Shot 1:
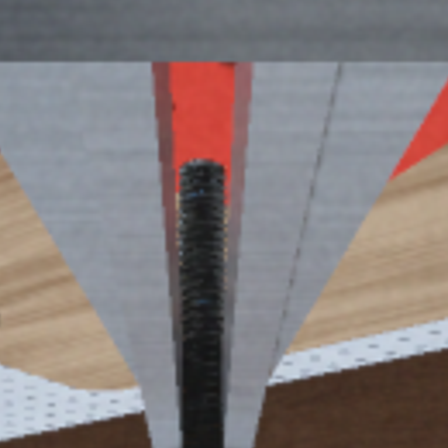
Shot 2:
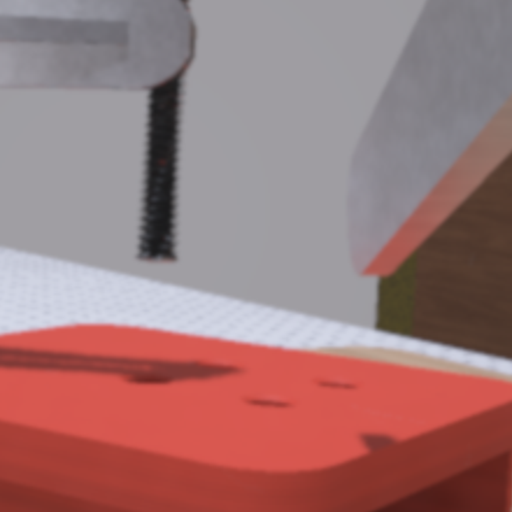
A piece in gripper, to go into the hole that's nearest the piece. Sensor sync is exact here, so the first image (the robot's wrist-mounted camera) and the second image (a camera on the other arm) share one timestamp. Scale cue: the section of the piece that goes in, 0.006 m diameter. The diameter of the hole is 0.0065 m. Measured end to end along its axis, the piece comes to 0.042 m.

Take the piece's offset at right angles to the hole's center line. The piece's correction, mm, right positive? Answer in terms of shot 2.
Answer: -0.6 mm
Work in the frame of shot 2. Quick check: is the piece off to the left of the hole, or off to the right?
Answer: It's off to the right.
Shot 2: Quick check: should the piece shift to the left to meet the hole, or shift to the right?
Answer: It should shift to the left.
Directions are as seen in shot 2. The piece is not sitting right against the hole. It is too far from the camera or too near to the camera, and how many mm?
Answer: Too near to the camera, by 2.2 mm.
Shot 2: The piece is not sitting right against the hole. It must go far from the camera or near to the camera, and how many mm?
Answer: Far from the camera, by 2.2 mm.
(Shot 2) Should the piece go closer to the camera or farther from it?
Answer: Farther
